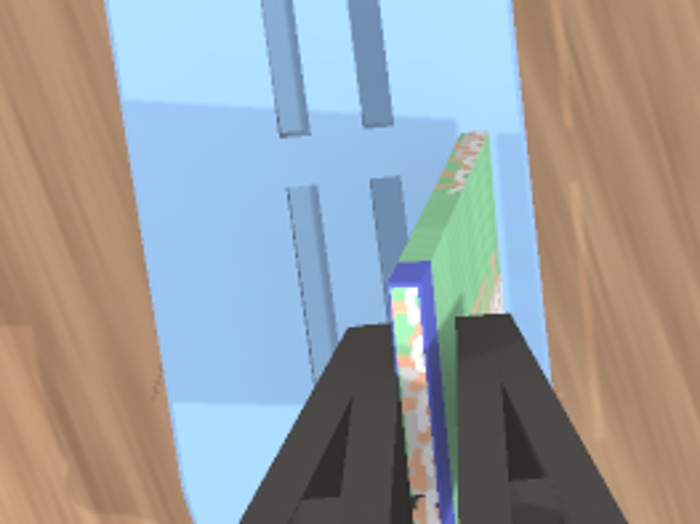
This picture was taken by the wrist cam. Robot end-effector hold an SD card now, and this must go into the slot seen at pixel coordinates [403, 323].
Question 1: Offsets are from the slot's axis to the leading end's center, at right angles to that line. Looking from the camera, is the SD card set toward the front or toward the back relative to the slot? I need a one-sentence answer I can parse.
It is set toward the front.
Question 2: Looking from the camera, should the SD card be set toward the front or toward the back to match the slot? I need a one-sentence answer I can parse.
It should be set toward the back.
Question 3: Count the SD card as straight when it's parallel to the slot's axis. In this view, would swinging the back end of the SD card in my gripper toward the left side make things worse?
Yes
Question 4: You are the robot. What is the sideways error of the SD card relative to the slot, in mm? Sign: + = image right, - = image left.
+6.6 mm
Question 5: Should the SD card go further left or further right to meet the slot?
left
